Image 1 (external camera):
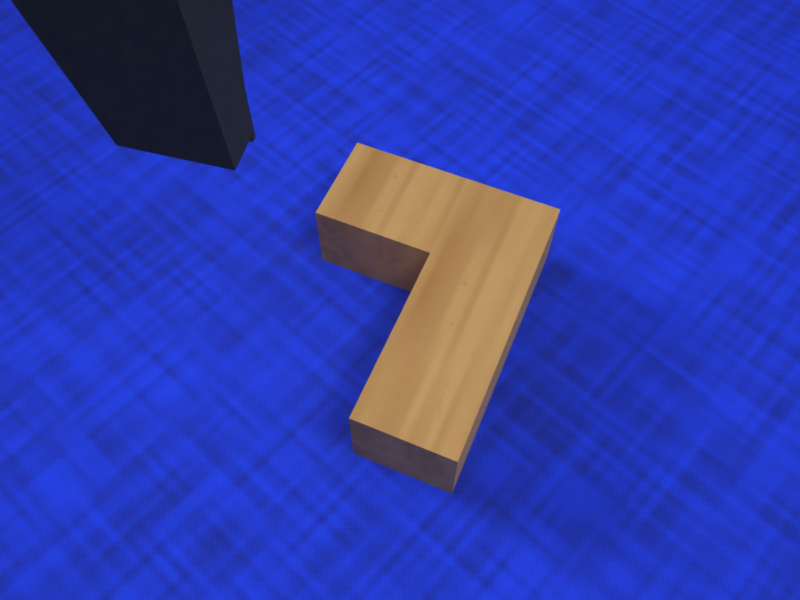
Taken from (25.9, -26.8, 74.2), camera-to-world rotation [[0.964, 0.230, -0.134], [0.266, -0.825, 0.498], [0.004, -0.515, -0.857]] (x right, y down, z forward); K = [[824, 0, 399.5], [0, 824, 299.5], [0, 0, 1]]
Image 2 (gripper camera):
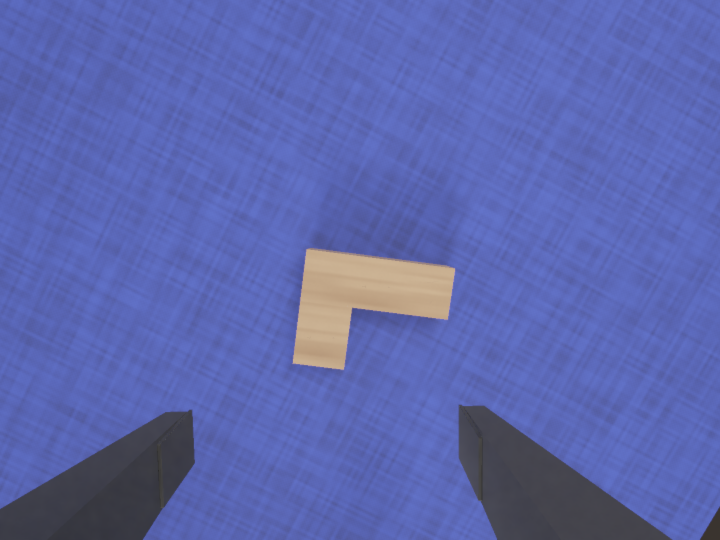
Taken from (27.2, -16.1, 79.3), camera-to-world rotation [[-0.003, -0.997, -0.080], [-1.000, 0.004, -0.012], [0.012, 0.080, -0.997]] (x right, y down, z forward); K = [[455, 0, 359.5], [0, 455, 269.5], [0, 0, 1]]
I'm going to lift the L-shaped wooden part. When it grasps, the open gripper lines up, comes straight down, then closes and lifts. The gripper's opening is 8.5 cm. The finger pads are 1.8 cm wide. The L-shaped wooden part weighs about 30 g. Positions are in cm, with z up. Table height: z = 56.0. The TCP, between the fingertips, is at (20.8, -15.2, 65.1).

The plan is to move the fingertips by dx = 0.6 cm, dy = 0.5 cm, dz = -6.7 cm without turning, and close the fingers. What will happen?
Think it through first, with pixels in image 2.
Open fingertips: (233, 360) and (415, 357)
Their height above the table: 2.4 cm
Way in: clear.
Between the pads: nothing. They close 0.3 cm short of it.
Answer: The fingers miss it, and close on air.

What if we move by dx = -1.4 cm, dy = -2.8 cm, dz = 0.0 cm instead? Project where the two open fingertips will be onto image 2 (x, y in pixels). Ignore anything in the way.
(282, 478) and (544, 472)

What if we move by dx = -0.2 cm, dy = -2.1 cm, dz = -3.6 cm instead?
(279, 400) and (490, 395)

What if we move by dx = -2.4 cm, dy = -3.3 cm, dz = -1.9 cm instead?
(303, 475) and (533, 470)

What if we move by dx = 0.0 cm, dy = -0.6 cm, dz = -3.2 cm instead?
(239, 400) and (456, 395)

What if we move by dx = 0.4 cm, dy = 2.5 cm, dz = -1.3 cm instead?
(133, 409) and (377, 405)

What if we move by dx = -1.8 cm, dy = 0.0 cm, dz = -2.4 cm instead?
(217, 453) and (443, 448)
